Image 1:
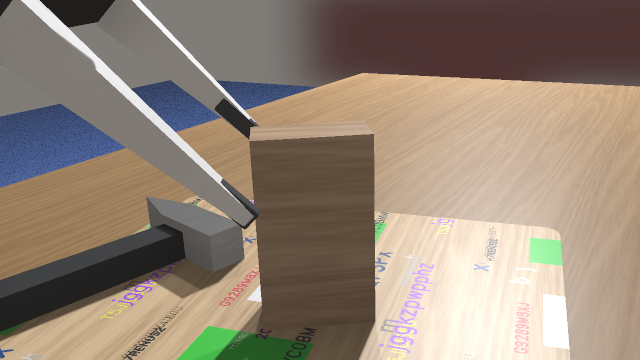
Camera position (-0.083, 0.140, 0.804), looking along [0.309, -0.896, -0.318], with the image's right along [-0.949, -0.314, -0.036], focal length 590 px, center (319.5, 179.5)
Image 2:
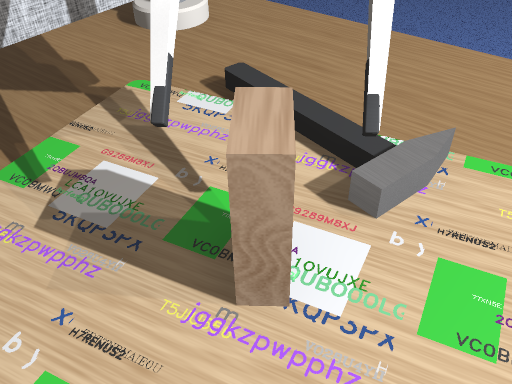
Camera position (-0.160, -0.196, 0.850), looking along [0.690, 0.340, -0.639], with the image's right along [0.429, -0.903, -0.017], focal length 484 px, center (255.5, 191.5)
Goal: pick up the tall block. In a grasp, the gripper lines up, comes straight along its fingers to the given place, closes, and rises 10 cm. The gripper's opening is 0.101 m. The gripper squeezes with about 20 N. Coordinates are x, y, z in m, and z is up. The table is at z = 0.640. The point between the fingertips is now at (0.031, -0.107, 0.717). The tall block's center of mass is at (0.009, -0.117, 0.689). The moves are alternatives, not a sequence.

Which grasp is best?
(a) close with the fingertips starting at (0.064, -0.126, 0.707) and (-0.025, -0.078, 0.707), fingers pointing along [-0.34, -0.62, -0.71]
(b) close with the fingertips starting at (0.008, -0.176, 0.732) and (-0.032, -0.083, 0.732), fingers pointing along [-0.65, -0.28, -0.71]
(b)
